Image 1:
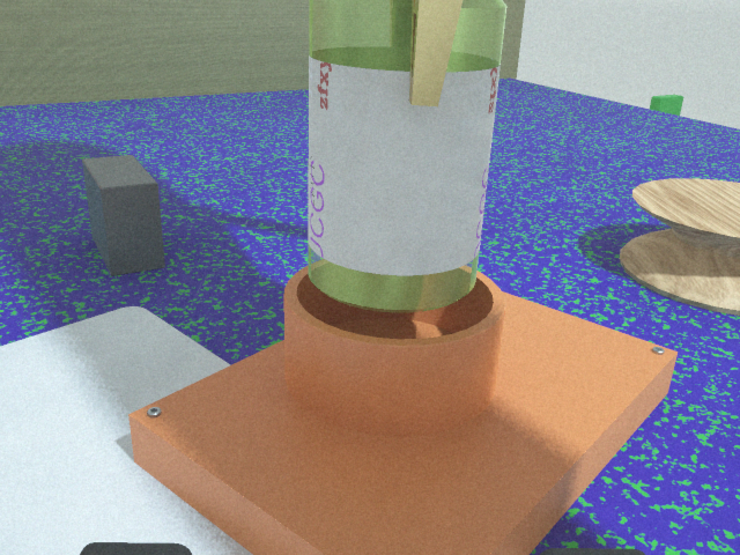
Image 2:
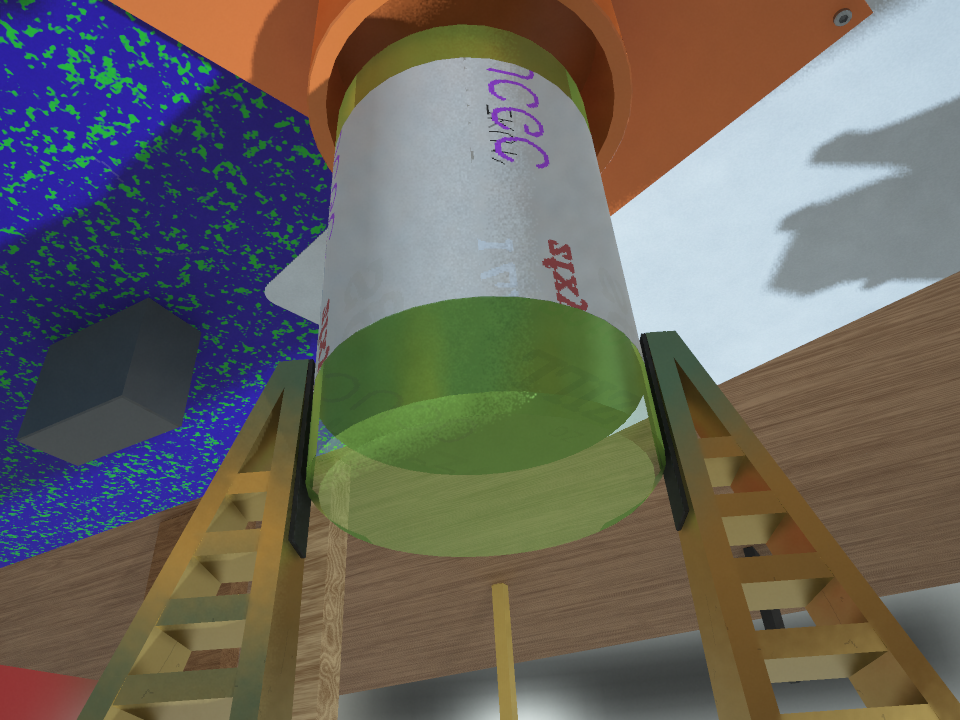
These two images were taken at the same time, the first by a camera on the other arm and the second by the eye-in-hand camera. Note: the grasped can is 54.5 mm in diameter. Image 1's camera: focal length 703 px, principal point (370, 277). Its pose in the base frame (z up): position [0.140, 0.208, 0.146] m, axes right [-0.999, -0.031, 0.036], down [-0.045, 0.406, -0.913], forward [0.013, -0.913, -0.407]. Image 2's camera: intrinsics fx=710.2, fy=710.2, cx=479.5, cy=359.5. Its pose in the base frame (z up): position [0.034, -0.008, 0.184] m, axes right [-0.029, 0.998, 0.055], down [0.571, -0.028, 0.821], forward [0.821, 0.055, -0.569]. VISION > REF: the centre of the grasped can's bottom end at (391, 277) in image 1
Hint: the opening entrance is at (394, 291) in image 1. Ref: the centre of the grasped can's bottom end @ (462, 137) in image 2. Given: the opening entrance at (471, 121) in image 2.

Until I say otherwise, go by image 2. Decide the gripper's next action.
It's lined up and straight, so guide it straight in.
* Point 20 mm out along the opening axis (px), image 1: (397, 234)
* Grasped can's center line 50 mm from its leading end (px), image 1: (400, 124)
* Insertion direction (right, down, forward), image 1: [-0.04, 0.91, 0.41]
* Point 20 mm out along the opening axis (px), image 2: (475, 181)
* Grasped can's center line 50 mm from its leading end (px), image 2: (474, 312)
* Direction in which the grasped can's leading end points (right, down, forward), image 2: [-0.06, -0.82, 0.57]
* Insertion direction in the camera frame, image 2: [-0.05, -0.82, 0.57]
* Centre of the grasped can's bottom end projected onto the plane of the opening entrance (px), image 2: (461, 126)
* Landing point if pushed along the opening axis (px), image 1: (390, 288)
